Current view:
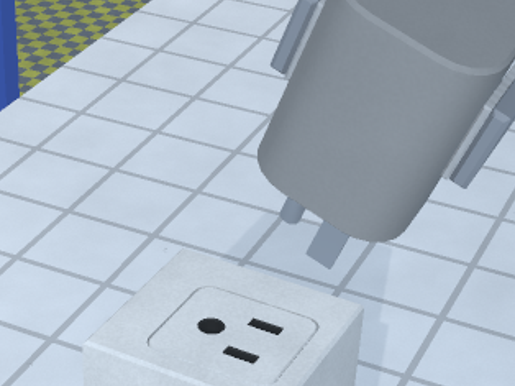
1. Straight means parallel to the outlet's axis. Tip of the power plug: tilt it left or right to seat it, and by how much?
Right by 16°
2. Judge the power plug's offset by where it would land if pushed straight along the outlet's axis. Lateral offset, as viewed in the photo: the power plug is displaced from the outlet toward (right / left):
Right
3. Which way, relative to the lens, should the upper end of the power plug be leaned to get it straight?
Away from the lens
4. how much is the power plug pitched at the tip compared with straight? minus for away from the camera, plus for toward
-15°
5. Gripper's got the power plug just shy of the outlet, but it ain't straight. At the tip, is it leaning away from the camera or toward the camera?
Away
